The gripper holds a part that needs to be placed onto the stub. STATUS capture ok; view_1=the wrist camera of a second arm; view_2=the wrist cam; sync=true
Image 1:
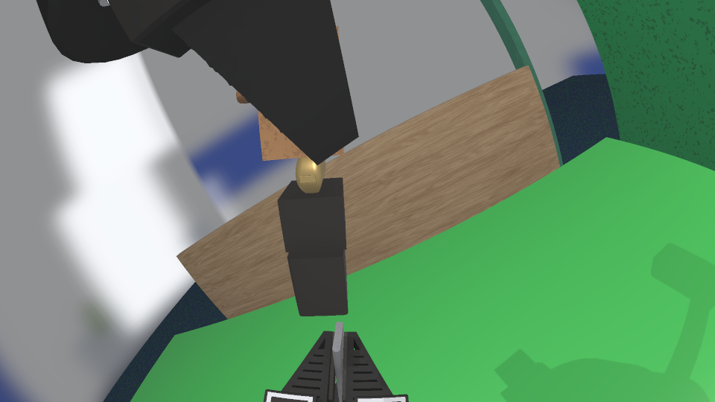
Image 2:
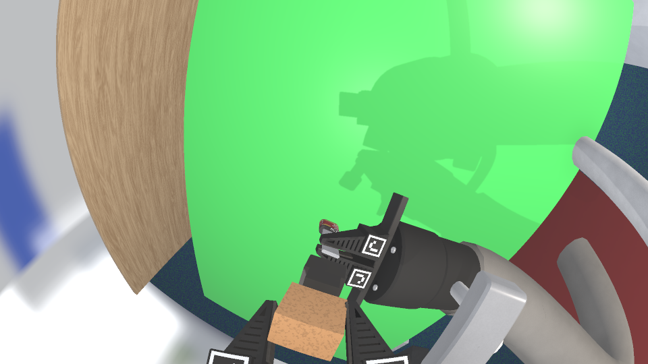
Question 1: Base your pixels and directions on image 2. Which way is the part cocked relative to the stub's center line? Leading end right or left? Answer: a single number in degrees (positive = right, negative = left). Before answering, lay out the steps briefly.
Leading end at [325, 268]
50 mm back along its center line: [311, 313]
If it were straight, that would be at [326, 313]
The difference has a component of 14.4 px left
At about 2.26 px/mm, that's 14.4 / 2.26 = 6.4 mm
Its rear end leans asin(6.4 / 50) = 7° that way, so its leading end points right
=> 7

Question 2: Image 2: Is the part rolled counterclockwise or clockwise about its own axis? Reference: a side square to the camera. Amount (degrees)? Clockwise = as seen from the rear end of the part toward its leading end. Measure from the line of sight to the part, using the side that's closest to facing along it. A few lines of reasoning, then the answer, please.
Across its leading end, its midline runs from [307, 262] to [344, 274]
Square to the camera, that would run from [307, 263] to [344, 274]
So it's rolled about 2° clockwise
=> 2 degrees clockwise

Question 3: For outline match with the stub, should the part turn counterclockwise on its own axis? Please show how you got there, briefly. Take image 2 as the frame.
Across its leading end, its midline runs from [307, 262] to [344, 274]
Matched to the stub, that would run from [308, 260] to [343, 276]
So it's rolled about 7° counterclockwise
=> No

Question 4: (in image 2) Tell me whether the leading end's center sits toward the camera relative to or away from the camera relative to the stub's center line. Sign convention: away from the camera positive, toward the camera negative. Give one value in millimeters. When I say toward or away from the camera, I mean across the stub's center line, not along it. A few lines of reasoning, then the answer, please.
Image 2: leading end at [325, 268], stub at [330, 254]
Image 1: leading end at [325, 289], stub at [337, 336]
Let g be the gap along the axis, d the offset away from image 2's camera, and s the offset to the right in image 2
s ≈ -3.5 mm
In image 2 it looks 9.4 mm out along the axis: 0.36 g + 0.93 d + 0.03 s = 9.4
In image 1 it looks 14.7 mm out along the axis: 0.57 g - 0.23 d - 0.79 s = 14.7
Solving: g = 21.7 mm, d = 1.8 mm
=> 1.8

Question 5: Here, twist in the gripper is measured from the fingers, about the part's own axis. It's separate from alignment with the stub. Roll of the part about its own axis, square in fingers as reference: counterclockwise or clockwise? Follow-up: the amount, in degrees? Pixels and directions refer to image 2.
18 degrees clockwise

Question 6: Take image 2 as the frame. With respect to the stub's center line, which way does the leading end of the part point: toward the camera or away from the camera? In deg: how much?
0 degrees

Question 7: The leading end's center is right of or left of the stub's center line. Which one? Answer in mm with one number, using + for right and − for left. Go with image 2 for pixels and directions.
-3.5

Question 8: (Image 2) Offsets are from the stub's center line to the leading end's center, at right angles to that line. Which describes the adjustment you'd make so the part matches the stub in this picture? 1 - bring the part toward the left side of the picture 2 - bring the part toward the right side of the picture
2
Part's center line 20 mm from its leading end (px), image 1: [318, 230]
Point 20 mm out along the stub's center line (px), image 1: [335, 299]
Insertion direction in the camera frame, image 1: [-0.01, 0.90, 0.43]
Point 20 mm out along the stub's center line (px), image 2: [331, 265]
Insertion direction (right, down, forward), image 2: [0.00, -0.06, 1.00]
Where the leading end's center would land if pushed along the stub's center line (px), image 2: [325, 256]
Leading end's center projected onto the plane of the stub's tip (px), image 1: [329, 330]

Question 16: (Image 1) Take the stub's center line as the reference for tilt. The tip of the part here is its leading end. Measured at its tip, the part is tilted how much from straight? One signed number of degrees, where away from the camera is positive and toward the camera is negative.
-7°

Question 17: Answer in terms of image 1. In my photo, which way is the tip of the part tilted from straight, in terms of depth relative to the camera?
Toward the camera
